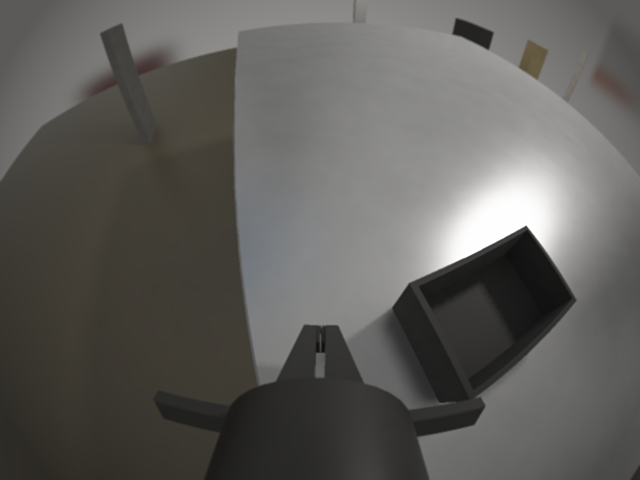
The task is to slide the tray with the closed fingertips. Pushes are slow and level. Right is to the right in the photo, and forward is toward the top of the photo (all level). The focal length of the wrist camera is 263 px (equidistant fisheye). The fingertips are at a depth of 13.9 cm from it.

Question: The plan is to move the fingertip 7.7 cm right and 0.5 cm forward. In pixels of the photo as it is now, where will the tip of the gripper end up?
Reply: [447, 316]

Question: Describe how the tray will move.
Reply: It slides along with almost no turn.

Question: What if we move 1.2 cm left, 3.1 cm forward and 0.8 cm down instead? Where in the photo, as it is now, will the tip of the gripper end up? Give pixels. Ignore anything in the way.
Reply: [301, 286]

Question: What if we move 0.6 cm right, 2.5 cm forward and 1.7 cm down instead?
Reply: [329, 300]

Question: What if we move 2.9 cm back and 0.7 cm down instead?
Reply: [321, 382]

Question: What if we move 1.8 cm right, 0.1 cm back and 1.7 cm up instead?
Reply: [356, 323]

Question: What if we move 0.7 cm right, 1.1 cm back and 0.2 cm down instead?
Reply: [334, 350]
